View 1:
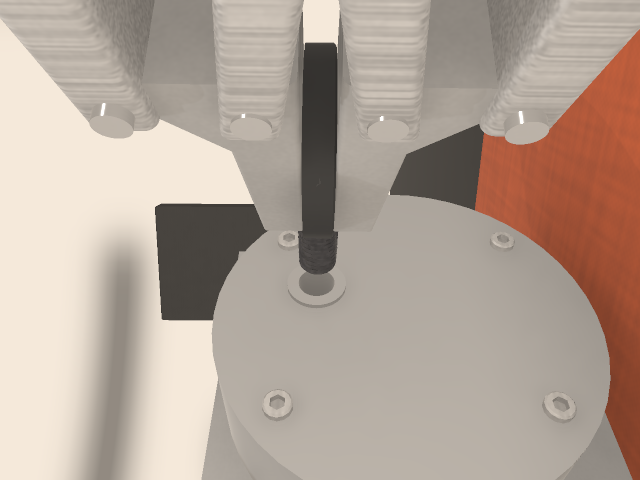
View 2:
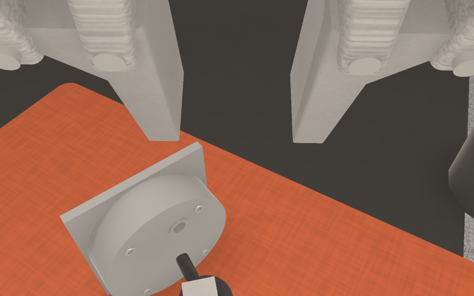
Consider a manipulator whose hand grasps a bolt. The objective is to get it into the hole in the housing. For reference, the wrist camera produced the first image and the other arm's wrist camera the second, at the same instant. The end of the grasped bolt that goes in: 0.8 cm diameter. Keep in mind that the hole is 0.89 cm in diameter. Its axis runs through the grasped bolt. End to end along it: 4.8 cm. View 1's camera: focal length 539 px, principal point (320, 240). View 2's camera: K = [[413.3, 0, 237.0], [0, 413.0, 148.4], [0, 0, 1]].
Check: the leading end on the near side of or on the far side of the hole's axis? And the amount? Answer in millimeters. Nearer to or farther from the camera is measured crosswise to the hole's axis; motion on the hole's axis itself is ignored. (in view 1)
near side, 9.8 mm
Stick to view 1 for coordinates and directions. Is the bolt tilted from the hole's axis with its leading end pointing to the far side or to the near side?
far side
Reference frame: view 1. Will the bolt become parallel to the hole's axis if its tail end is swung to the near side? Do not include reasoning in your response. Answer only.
no
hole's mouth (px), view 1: (316, 282)
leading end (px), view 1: (317, 260)
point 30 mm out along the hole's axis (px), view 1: (316, 185)
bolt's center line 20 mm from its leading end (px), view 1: (318, 194)
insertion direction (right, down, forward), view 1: [0.00, 0.73, 0.69]
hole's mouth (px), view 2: (179, 227)
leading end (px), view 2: (181, 257)
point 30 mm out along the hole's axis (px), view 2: (206, 262)
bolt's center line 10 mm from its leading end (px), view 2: (188, 270)
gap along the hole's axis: 17.7 mm
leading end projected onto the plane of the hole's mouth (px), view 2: (166, 236)
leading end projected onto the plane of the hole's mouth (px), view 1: (317, 313)
